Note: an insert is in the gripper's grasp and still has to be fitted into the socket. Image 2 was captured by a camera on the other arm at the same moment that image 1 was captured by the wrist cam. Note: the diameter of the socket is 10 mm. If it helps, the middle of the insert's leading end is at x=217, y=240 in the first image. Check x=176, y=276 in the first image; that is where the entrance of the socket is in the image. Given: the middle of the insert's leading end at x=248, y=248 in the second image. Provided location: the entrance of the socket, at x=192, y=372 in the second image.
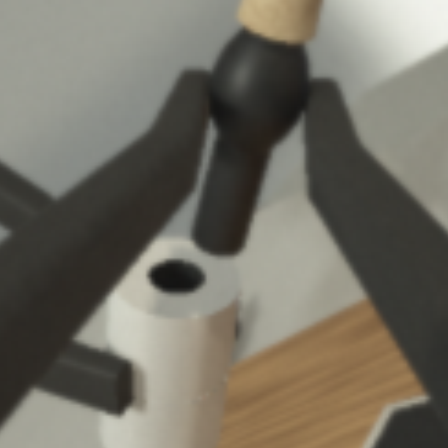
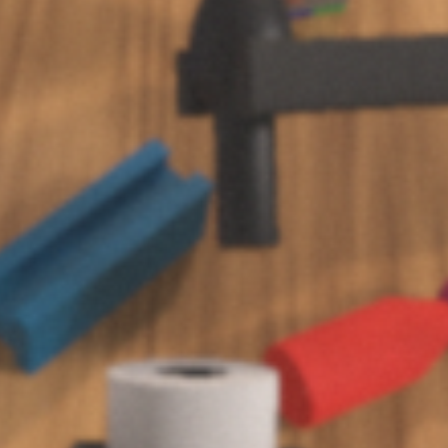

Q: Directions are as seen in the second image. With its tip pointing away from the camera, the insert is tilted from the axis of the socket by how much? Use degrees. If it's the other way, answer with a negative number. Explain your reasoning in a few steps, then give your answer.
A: If it were straight, the insert would be seen about 88° from end-on
It's seen about 94° from end-on
Its tail end leans 94 - 88 = 6° away from the camera, so its tip points towards the camera
Answer: -6
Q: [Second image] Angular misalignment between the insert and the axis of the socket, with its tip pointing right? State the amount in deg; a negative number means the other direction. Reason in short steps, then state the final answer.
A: Tip at x=248, y=248
30 mm back along its center line: x=241, y=46
If it were straight, that would be at x=254, y=41
The difference has a component of 12.3 px left
At about 6.72 px/mm, that's 12.3 / 6.72 = 1.8 mm
Its tail end leans asin(1.8 / 30) = 3° that way, so its tip points right
Answer: 3
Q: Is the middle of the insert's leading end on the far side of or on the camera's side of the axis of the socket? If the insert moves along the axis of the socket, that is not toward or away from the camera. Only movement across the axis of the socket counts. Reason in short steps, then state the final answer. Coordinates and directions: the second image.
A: The second image: tip at x=248, y=248, socket at x=192, y=372
The first image: tip at x=217, y=240, socket at x=176, y=276
Let g be the gap along the axis, d the offset away from the second image's camera, and s the offset to the right in the second image
s ≈ 8.1 mm
In the second image it looks 19.1 mm out along the axis: 0.99 g + 0.15 d = 19.1
In the first image it looks 6.3 mm across the axis (right is positive): 0.87 d - 0.49 s = 6.3
Solving: g = 17.5 mm, d = 11.8 mm
Answer: far side
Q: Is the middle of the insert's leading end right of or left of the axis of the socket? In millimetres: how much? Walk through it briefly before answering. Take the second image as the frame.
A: Tip at x=248, y=248, socket at x=192, y=372
Gap along the axis ≈ 17.5 mm
Pushed straight in, it lands at x=245, y=361
Its miss has a component of 53.2 px right
Scale that way ≈ 6.58 px/mm
Offset = 53.2 / 6.58 = 8.1 mm
Answer: 8.1 mm right
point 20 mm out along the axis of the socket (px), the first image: x=186, y=185
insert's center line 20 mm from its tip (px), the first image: x=245, y=140
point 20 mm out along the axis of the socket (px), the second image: x=194, y=233
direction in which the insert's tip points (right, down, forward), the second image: [0.04, 0.99, 0.12]
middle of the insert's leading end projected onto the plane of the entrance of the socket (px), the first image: x=207, y=323
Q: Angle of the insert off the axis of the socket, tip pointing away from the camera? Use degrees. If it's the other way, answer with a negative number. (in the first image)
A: 0
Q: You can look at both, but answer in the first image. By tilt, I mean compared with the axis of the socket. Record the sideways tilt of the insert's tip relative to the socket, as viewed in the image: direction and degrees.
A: Left, 7°
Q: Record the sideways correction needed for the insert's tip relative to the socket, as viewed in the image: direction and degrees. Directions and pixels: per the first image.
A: Right, 7°
